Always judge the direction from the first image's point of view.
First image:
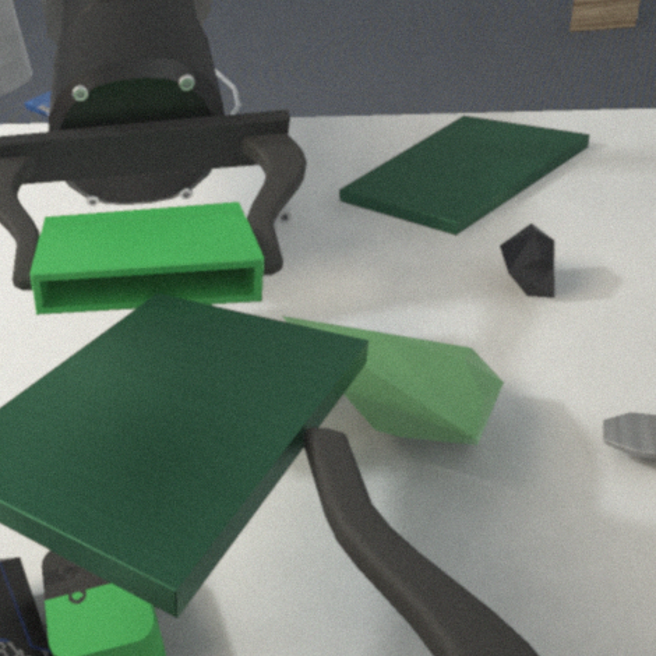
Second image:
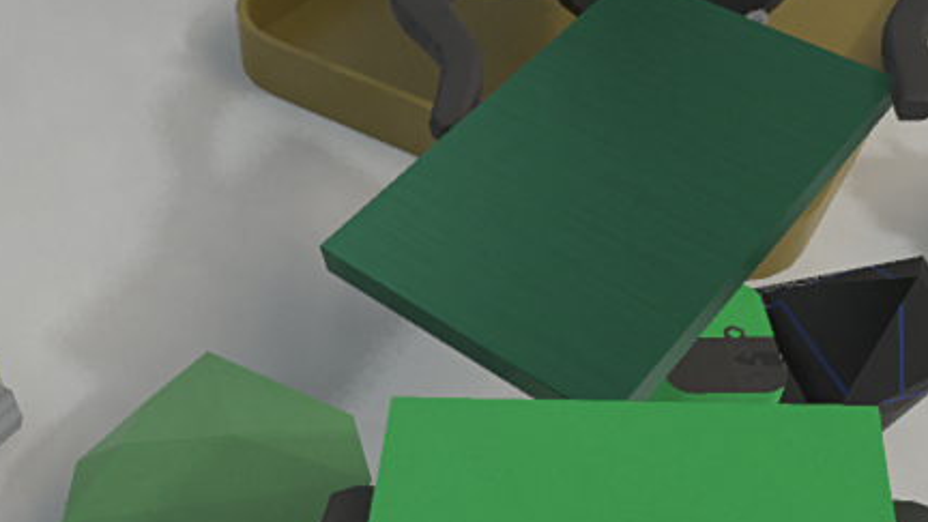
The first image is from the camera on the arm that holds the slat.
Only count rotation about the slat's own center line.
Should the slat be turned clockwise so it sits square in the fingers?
Yes
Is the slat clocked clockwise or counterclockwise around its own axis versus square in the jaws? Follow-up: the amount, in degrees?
Counterclockwise, 4.5°
